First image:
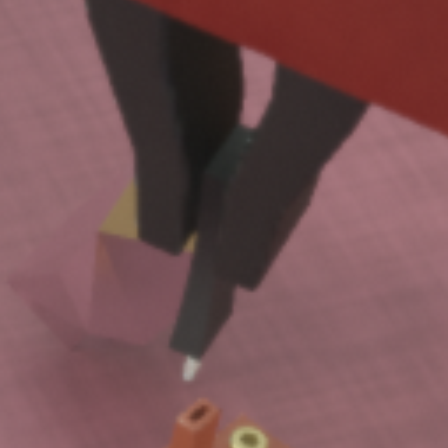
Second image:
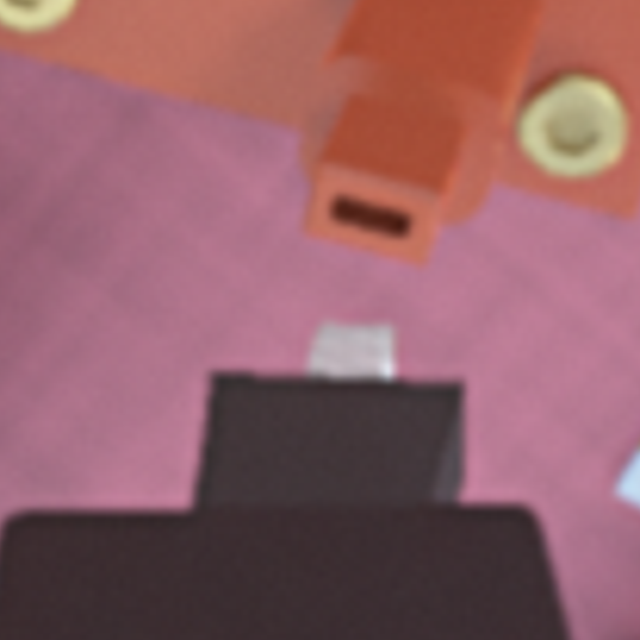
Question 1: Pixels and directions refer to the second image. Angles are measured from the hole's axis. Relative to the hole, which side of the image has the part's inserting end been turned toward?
Left

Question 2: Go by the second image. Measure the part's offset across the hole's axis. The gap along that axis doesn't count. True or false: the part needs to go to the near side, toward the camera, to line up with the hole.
True

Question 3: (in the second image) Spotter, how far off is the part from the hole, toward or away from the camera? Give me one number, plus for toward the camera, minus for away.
-2 mm

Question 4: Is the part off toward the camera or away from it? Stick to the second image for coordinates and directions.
away

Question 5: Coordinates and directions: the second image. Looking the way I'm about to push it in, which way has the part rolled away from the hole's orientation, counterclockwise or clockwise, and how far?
Counterclockwise, 13°.

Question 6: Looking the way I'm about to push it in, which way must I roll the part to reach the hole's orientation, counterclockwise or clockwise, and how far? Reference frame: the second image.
Clockwise, 13°.

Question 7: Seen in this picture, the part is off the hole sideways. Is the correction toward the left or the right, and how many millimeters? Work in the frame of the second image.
Toward the left, 2 mm

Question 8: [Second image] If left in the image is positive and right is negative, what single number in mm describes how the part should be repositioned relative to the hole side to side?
+2 mm

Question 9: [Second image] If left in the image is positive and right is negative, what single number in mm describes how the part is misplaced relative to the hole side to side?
-2 mm
